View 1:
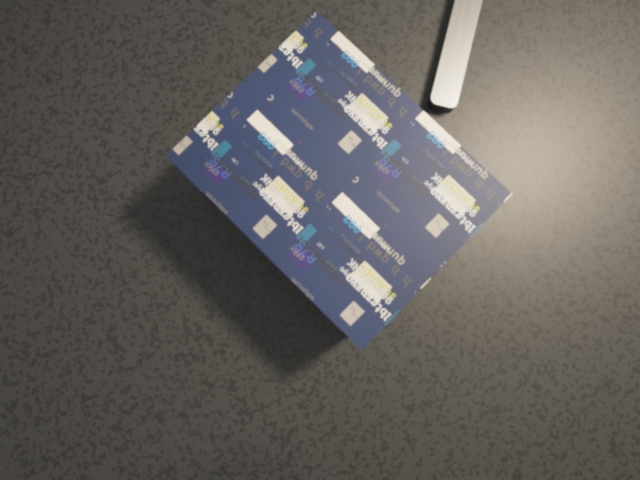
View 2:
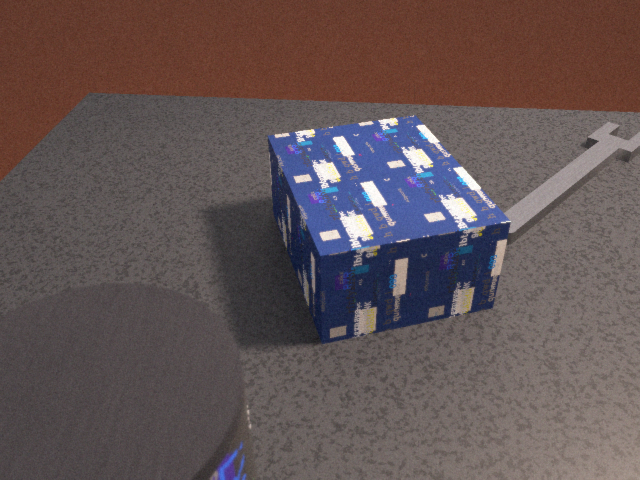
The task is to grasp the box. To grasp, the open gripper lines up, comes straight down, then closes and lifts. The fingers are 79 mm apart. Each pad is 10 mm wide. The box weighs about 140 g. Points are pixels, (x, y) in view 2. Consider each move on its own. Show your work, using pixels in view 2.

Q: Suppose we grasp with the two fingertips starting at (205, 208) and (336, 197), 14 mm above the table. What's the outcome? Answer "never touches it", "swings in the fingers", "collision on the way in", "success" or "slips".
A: Way in: a finger hits the box at (342, 142).
Answer: collision on the way in

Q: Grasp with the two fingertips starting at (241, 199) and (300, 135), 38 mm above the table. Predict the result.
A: Way in: clear.
The fingers overlap it by 17 mm from their tips.
They meet a corner or a slope.
That's too steep for friction to hold.
Answer: It slips out as the fingers close.
